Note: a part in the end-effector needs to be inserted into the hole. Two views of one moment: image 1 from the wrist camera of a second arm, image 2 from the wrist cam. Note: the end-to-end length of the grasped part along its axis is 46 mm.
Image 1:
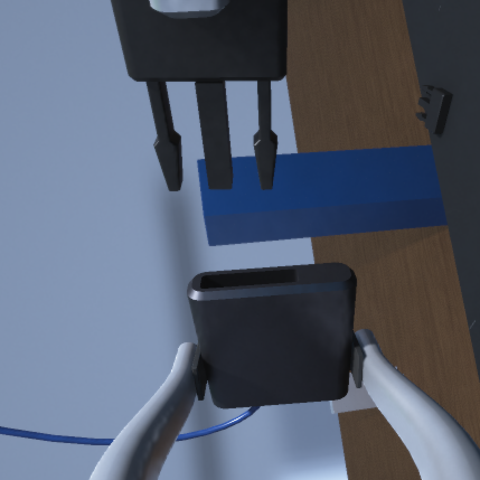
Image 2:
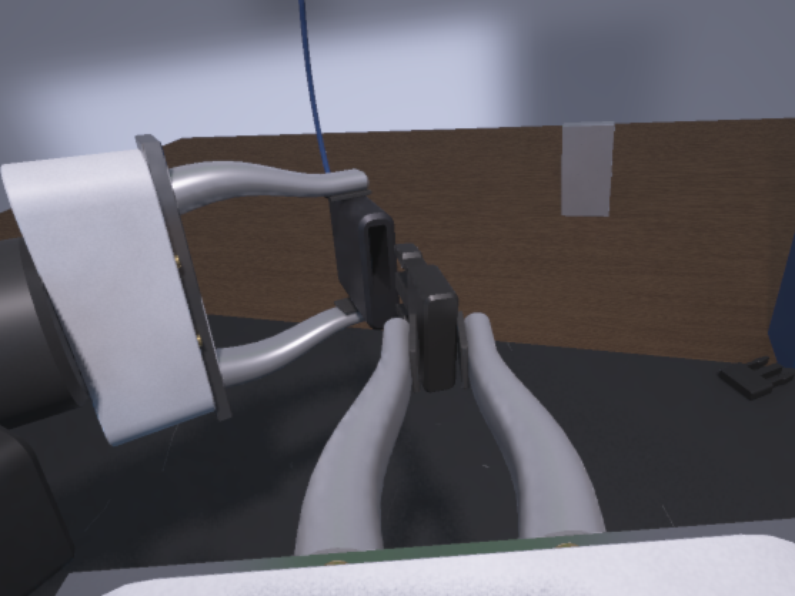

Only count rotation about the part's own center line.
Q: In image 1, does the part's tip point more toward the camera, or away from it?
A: away

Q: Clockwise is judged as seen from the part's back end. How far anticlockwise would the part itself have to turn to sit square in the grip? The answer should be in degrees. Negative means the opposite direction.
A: 4

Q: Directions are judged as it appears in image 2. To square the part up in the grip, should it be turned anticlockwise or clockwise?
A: anticlockwise
